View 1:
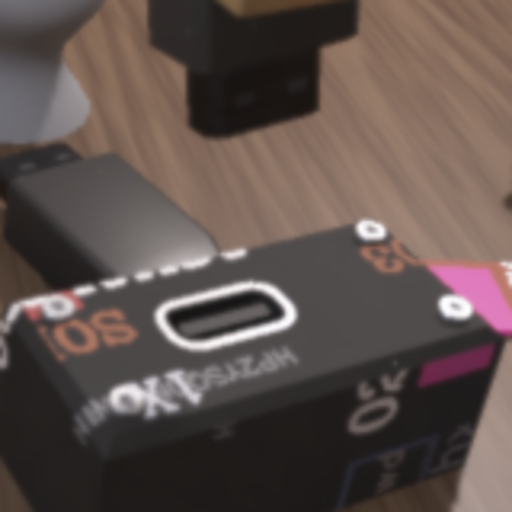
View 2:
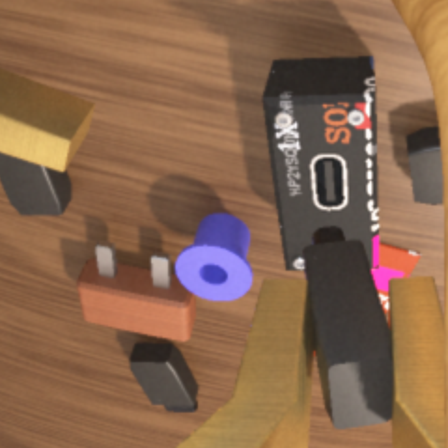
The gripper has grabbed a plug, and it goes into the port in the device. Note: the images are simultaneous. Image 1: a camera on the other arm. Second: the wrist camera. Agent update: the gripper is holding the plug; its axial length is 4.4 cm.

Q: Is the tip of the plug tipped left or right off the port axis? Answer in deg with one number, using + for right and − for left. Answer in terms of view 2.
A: -9
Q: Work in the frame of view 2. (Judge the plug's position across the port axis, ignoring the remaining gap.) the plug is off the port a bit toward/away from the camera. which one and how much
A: toward, 1 mm
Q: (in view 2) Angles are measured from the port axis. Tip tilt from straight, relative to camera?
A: 6° away from the camera.
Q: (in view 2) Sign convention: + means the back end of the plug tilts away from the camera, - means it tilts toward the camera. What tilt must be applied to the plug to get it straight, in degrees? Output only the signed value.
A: +6
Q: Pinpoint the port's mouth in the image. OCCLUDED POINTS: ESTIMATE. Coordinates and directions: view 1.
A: (226, 315)
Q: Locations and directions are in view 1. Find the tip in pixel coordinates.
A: (254, 116)
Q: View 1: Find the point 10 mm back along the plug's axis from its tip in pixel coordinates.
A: (253, 41)
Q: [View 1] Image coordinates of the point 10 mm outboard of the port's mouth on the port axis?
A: (237, 255)
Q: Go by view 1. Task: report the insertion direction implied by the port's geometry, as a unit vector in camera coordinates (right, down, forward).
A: [-0.09, 0.85, 0.52]
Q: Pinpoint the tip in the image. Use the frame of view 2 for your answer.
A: (329, 255)
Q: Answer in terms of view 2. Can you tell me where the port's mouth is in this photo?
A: (329, 182)
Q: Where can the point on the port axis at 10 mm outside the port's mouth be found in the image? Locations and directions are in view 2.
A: (328, 204)
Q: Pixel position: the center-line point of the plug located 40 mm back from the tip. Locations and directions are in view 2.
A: (358, 380)
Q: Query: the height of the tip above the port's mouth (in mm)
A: 31 mm
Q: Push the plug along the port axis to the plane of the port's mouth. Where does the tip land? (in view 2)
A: (333, 180)
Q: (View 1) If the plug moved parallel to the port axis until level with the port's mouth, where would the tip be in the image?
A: (216, 311)
